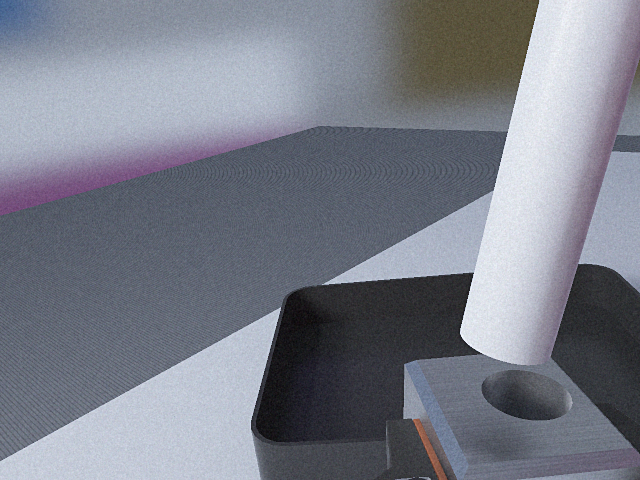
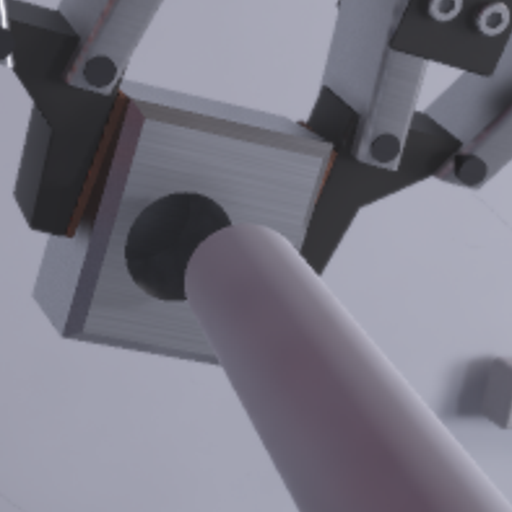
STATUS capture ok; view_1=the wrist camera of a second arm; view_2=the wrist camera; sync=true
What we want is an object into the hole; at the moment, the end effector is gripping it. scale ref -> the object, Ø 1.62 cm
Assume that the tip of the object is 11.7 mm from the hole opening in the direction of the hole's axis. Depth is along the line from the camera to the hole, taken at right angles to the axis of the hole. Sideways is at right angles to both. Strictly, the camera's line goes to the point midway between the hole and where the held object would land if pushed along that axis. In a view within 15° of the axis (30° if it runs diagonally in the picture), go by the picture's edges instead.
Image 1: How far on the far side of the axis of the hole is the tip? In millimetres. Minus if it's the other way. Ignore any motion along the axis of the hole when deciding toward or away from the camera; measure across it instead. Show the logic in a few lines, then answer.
Image 1: tip at (504, 341), hole at (525, 393)
Image 2: tip at (243, 281), hole at (180, 247)
Let g be the gap along the axis, d the offset away from image 1's camera, and s the offset to the right in image 1
s ≈ -4.6 mm
In image 1 it looks 8.5 mm out along the axis: 0.84 g + 0.55 d + 0.01 s = 8.5
In image 2 it looks -2.5 mm across the axis (down is positive): 1.0 d + 0.04 s = -2.5
Solving: g = 11.7 mm, d = -2.3 mm
Final answer: -2.3
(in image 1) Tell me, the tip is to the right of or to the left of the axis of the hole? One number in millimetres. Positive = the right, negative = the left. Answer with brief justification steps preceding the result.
Tip at (504, 341), hole at (525, 393)
Gap along the axis ≈ 11.7 mm
Pushed straight in, it lands at (499, 396)
Its miss has a component of 25.5 px to the left
Scale that way ≈ 5.58 px/mm
Offset = 25.5 / 5.58 = 4.6 mm
Final answer: -4.6
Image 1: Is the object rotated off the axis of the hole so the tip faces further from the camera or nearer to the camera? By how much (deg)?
Nearer, 5°
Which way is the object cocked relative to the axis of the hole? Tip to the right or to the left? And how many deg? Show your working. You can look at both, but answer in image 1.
Tip at (504, 341)
50 mm back along its center line: (580, 59)
If it were straight, that would be at (528, 56)
The difference has a component of 52.8 px to the right
At about 6.89 px/mm, that's 52.8 / 6.89 = 7.7 mm
Its tail end leans asin(7.7 / 50) = 9° that way, so its tip points to the left
Final answer: Left, 9°
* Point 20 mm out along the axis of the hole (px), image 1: (535, 298)
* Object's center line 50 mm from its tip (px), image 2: (346, 433)
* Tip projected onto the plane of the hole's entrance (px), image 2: (212, 253)
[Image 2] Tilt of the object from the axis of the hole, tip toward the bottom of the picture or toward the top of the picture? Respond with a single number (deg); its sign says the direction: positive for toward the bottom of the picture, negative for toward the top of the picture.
+2
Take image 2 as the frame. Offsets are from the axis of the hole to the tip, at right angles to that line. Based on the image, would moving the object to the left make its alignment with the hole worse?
No
